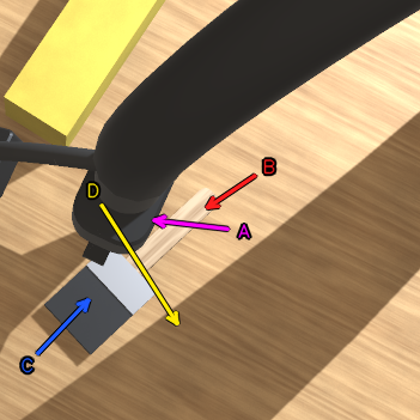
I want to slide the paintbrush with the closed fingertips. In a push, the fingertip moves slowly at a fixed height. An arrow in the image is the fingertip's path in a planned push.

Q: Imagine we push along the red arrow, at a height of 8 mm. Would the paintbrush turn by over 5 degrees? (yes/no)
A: no
